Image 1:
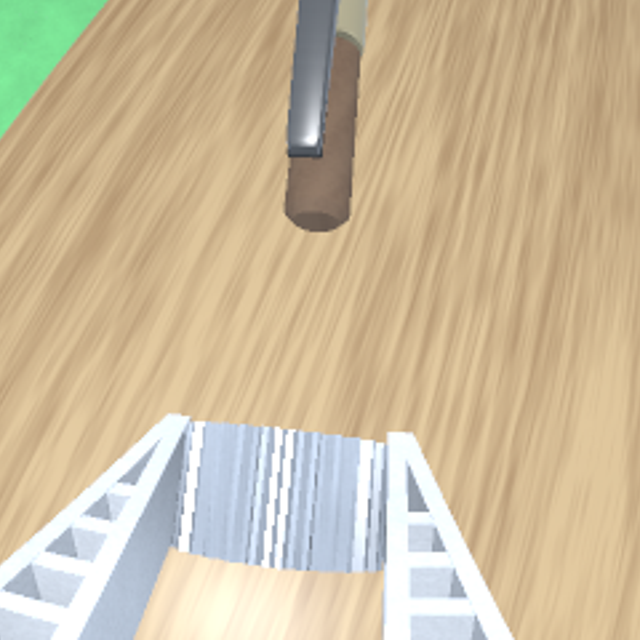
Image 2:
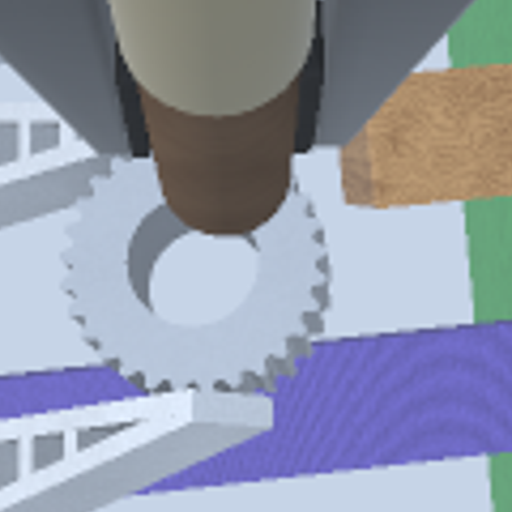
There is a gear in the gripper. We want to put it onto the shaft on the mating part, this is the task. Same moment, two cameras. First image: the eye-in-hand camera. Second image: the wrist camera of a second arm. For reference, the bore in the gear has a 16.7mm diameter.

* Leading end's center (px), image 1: (288, 438)
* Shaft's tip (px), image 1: (315, 222)
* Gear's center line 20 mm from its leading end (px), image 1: (277, 553)
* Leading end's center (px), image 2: (192, 260)
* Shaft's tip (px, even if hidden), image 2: (225, 177)
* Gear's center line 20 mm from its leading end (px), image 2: (208, 286)
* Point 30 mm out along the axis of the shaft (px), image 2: (229, 242)
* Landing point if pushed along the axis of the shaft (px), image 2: (176, 169)
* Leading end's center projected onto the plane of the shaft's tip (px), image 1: (309, 210)

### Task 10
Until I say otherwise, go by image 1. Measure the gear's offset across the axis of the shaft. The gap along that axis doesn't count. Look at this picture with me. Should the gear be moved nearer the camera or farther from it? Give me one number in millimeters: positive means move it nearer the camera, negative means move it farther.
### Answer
-5 mm

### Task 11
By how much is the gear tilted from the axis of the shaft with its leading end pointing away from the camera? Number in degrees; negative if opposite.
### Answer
-4

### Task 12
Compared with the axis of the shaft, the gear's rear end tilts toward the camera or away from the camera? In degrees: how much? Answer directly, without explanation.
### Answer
Away, 4°

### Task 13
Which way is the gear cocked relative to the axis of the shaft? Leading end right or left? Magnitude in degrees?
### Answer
Right, 1°

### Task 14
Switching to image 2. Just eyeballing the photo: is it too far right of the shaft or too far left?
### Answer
It's too far left.

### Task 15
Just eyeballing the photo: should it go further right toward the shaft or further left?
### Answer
It should go further right.
